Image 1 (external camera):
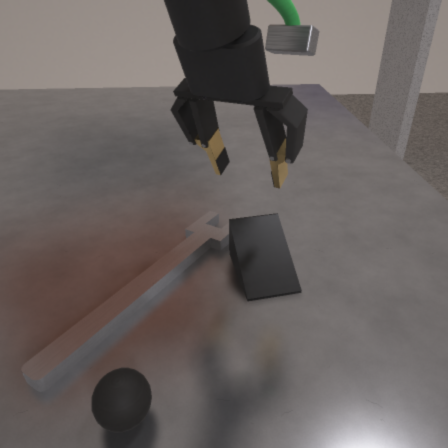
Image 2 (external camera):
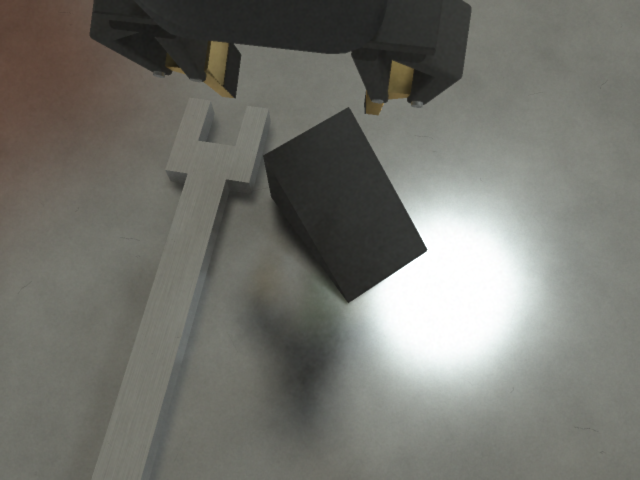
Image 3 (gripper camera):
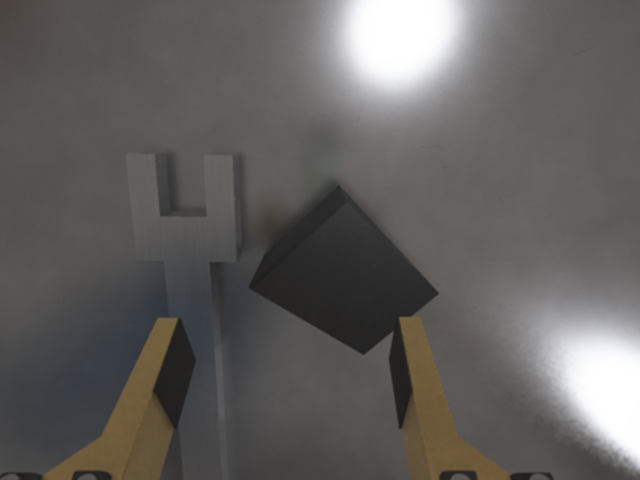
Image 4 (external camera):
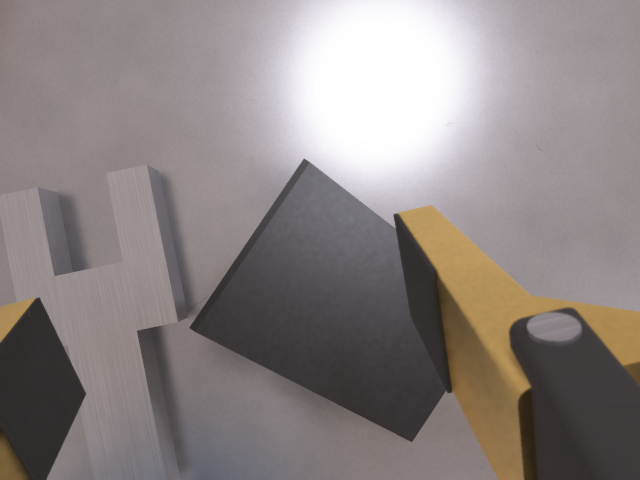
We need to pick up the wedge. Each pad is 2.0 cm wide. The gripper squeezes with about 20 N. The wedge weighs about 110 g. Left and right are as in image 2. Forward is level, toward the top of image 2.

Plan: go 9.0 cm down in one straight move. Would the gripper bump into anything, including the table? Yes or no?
Yes
